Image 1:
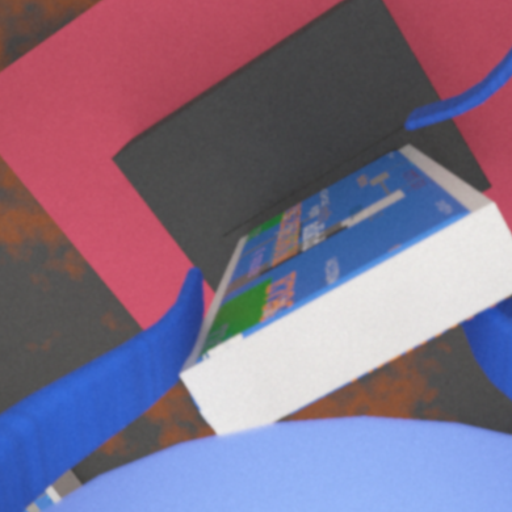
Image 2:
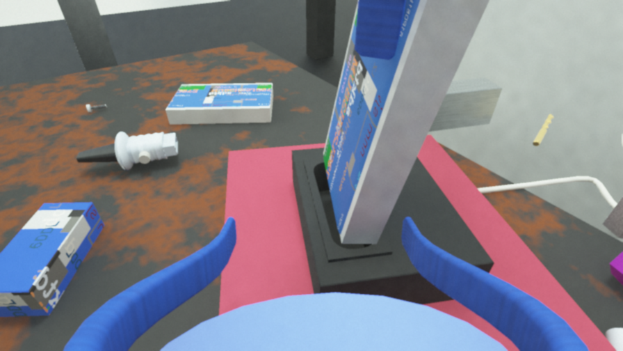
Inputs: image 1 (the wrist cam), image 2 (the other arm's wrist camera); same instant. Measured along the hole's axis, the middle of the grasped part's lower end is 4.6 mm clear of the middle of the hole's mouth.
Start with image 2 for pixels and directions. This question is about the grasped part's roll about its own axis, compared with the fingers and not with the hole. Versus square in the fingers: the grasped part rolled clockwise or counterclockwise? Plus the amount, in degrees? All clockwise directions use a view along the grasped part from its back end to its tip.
30° counterclockwise

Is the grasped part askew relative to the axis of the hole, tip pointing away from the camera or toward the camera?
away

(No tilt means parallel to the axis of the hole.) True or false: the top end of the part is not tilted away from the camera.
True

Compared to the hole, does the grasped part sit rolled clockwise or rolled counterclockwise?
clockwise

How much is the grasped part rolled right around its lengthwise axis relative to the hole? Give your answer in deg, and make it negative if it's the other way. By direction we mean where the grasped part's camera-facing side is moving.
-3

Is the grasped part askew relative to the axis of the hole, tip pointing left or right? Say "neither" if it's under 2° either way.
left

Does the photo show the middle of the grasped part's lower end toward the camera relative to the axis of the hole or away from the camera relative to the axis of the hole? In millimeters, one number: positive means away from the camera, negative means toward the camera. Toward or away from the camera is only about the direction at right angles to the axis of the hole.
0.8

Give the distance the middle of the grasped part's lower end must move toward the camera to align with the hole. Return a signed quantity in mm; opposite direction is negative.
0.8
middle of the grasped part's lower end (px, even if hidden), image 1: (334, 213)
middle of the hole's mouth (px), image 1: (338, 215)
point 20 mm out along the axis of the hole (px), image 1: (339, 236)
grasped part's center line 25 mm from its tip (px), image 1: (337, 229)
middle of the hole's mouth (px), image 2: (341, 198)
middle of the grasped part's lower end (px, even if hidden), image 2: (346, 192)
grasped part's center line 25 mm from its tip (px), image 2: (357, 158)
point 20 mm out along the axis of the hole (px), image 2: (343, 171)
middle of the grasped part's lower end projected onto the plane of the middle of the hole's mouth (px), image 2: (345, 198)
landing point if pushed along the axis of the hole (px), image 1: (334, 209)
